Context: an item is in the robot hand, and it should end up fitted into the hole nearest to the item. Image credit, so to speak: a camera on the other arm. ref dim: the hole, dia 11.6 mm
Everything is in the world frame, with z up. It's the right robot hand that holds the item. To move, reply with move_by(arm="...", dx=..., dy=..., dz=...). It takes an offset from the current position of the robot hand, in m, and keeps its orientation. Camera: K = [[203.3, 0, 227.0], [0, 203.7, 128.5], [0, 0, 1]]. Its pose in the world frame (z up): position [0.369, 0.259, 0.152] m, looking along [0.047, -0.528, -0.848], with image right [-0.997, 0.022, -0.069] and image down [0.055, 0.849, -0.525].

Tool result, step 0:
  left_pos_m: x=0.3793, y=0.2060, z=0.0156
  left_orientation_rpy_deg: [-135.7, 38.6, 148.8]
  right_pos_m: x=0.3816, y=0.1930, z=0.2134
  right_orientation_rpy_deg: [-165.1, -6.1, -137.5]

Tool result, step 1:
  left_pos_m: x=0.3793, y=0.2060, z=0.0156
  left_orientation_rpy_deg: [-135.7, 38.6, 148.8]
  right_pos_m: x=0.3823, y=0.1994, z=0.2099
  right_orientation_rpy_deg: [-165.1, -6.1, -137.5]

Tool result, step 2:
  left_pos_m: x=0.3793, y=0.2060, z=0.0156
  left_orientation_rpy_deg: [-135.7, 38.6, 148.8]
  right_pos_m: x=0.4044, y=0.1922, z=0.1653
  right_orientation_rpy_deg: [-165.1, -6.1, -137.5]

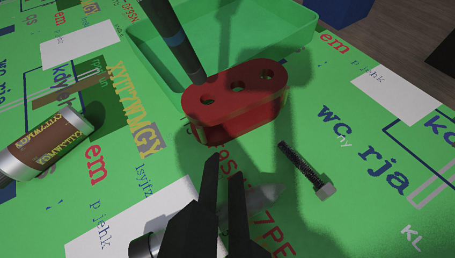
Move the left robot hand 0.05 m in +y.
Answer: move_by(arm="left", dx=0.0000, dy=0.0500, dz=0.0000)

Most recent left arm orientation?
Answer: [-135.7, 38.6, 148.8]

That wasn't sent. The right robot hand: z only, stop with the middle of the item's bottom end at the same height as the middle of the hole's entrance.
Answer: move_by(arm="right", dx=0.0000, dy=0.0000, dz=-0.0227)
